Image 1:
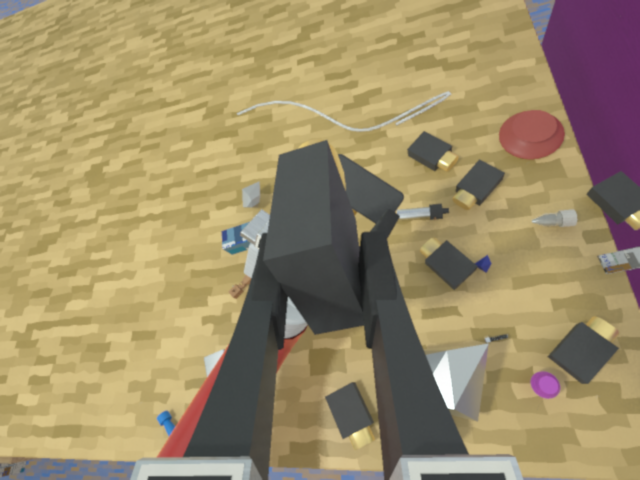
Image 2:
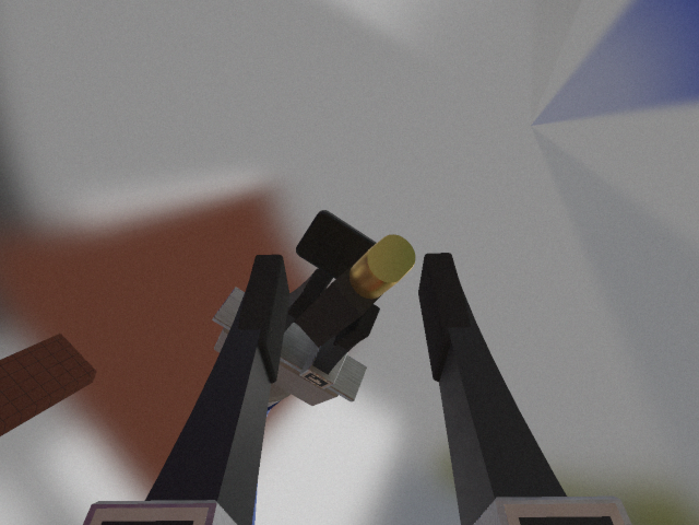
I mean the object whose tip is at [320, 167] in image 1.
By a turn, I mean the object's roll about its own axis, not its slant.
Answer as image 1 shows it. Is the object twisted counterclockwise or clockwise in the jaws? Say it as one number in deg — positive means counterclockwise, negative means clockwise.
18

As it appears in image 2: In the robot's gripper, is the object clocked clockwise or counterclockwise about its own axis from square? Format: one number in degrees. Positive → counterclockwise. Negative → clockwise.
-18
